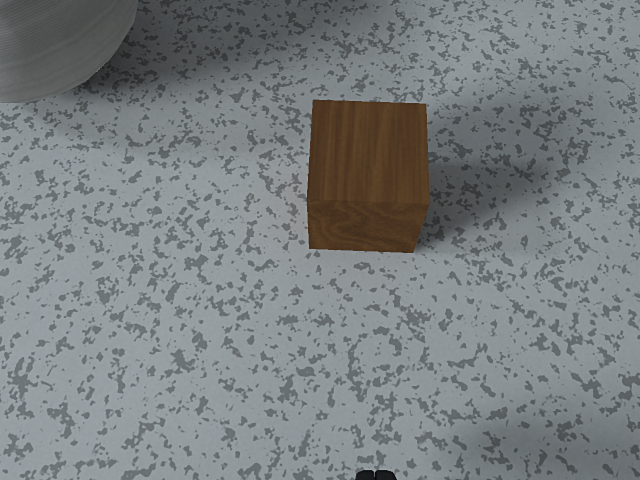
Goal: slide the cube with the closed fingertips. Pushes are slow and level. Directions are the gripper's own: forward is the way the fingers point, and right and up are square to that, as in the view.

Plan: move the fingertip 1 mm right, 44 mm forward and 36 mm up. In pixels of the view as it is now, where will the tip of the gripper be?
[365, 211]

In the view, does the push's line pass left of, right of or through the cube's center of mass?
Through it

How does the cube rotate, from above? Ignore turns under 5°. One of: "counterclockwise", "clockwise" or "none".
none

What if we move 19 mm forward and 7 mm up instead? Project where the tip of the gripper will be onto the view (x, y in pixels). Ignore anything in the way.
[367, 381]
